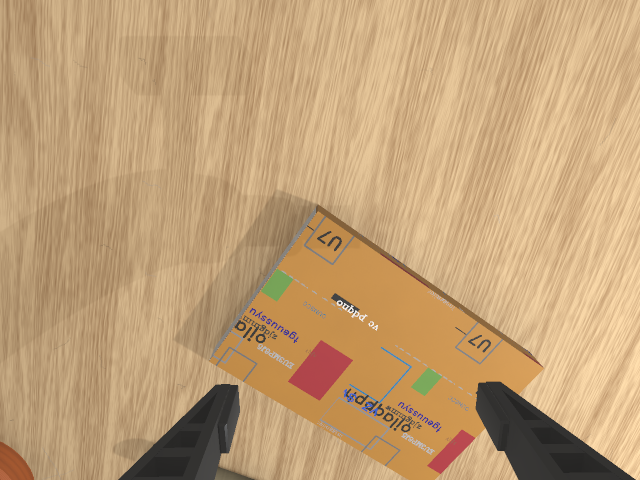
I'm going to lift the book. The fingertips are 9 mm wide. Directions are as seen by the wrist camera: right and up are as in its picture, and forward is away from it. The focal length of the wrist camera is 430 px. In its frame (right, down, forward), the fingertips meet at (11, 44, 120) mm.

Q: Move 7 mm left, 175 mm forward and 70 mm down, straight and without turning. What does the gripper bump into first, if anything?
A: Nothing
